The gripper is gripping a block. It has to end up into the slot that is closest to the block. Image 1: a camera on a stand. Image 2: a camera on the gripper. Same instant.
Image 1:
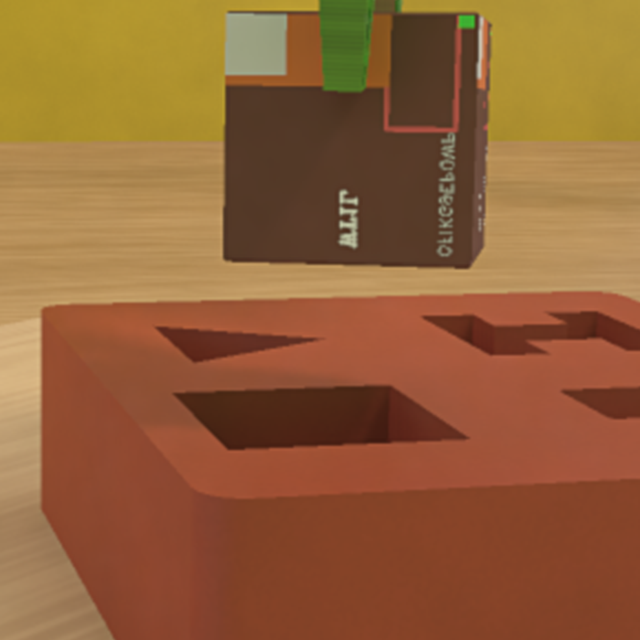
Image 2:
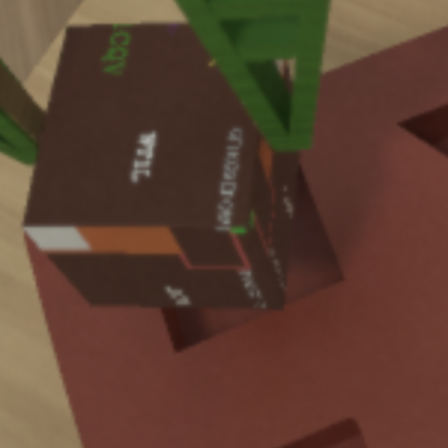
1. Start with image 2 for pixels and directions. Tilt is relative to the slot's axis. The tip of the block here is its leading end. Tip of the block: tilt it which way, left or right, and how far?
4° to the right

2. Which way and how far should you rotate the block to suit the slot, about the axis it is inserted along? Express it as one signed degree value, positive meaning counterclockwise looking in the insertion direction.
+25°

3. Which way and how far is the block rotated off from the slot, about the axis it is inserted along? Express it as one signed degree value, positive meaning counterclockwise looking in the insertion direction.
-25°

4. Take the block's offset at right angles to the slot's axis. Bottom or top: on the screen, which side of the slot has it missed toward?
bottom

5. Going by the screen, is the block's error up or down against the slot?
The error is down on the screen.

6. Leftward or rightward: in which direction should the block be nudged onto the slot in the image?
Leftward

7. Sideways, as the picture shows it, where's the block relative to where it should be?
Too far right
